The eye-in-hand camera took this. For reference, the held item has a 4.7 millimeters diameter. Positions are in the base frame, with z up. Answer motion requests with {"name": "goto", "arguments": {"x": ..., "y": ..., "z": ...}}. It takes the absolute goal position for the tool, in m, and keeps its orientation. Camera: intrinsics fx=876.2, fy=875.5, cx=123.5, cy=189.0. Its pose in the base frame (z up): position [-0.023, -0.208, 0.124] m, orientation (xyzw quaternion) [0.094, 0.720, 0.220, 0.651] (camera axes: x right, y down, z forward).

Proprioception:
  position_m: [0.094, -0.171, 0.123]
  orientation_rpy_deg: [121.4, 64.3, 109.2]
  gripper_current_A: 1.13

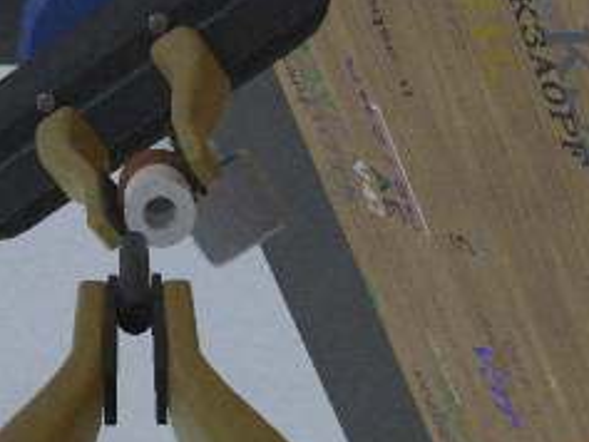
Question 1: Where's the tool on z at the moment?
0.123 m

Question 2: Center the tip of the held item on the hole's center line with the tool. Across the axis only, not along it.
{"name": "goto", "arguments": {"x": 0.093, "y": -0.172, "z": 0.118}}
